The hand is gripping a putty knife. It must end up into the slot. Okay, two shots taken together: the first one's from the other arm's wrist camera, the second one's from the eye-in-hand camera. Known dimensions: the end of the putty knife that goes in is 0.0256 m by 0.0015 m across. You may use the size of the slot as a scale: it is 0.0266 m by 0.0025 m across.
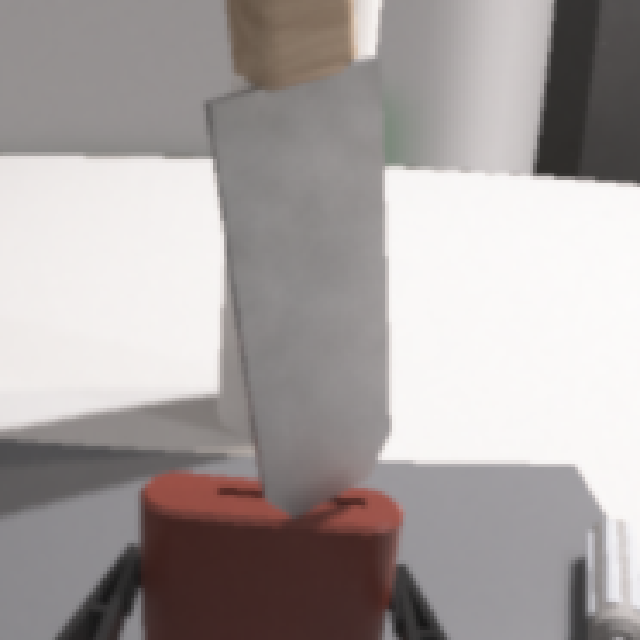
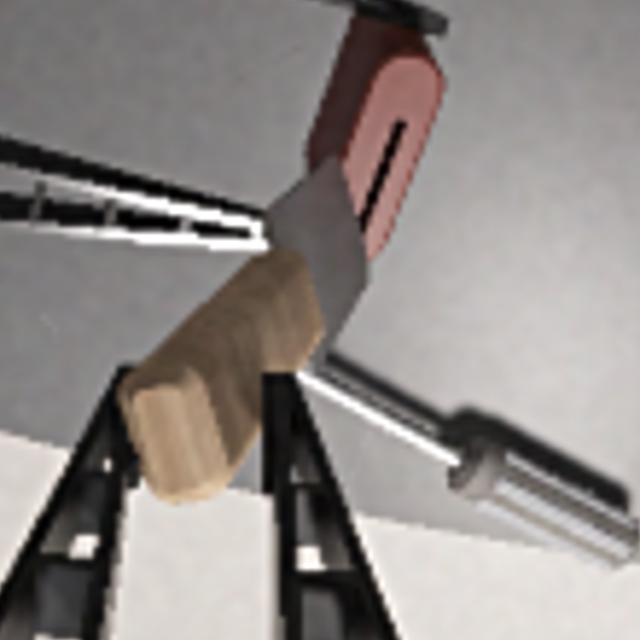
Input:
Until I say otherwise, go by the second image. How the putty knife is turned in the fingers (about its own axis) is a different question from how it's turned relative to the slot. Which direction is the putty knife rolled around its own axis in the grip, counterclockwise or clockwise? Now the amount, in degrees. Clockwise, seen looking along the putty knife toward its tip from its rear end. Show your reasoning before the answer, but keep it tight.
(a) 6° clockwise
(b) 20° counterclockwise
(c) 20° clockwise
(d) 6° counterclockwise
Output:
Across its tip, its midline runs from [343, 173] to [365, 249]
Square in the fingers, that would run from [357, 172] to [351, 250]
So it's rolled about 20° counterclockwise
Final answer: b

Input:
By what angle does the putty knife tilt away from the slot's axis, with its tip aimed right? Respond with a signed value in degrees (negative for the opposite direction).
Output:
9

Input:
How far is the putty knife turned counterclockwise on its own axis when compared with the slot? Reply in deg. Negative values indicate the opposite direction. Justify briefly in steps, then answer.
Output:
Across its tip, its midline runs from [343, 173] to [365, 249]
Matched to the slot, that would run from [368, 174] to [341, 248]
So it's rolled about 35° counterclockwise
Final answer: 35

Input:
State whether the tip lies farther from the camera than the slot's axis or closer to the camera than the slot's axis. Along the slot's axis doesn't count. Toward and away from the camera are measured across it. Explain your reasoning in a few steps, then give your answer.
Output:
The second image: tip at [354, 211], slot at [379, 180]
The first image: tip at [331, 497], slot at [291, 497]
Let g be the gap along the axis, d the offset away from the second image's camera, and s the offset to the right in the second image
s ≈ -6.1 mm
In the second image it looks 4.8 mm out along the axis: 0.38 g + 0.92 d + 0.03 s = 4.8
In the first image it looks 0.5 mm out along the axis: 0.86 g + 0.27 d + 0.43 s = 0.5
Solving: g = 2.2 mm, d = 4.5 mm
Final answer: farther

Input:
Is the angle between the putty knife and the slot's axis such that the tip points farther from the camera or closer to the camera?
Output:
farther

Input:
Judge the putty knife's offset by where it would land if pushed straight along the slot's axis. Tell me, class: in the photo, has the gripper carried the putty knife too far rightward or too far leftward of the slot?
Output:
It has carried it too far leftward.

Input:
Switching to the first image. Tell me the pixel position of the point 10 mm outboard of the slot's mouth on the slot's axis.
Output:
[295, 447]

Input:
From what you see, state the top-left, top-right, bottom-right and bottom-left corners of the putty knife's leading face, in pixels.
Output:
[292, 516], [366, 475], [369, 478], [294, 519]

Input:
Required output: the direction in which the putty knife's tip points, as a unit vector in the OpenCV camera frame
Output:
[0.09, 0.83, 0.54]

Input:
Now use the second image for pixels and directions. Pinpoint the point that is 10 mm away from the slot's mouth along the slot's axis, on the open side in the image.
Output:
[384, 199]

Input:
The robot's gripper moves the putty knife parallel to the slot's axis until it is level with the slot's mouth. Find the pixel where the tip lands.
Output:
[353, 207]

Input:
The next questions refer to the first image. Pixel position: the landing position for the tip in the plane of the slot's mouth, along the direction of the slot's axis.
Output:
[330, 508]

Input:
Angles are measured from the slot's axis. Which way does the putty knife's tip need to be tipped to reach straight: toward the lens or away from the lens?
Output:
Toward the lens, by 16°.

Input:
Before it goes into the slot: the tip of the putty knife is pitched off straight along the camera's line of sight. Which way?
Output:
Away from the lens
